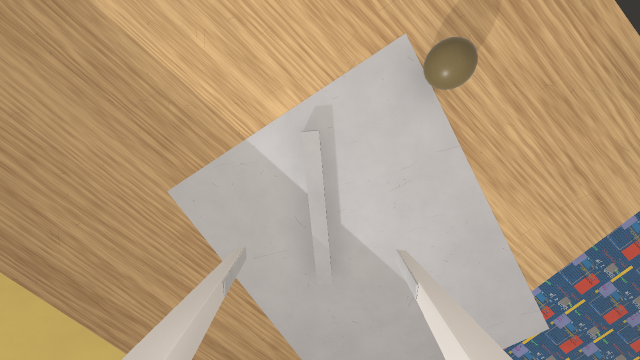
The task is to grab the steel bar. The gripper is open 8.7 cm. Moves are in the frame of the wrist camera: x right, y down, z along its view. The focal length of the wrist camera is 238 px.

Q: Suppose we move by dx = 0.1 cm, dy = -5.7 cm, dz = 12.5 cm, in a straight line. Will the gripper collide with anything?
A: Yes.

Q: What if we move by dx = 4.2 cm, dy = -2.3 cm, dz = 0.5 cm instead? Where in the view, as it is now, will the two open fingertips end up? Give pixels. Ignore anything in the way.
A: (317, 213) and (462, 214)

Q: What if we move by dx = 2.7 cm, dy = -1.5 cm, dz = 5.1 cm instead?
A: (299, 214) and (409, 216)

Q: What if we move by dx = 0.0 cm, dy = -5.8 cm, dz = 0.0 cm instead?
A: (246, 154) and (395, 155)

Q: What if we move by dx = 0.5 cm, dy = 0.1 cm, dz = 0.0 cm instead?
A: (255, 254) and (404, 256)
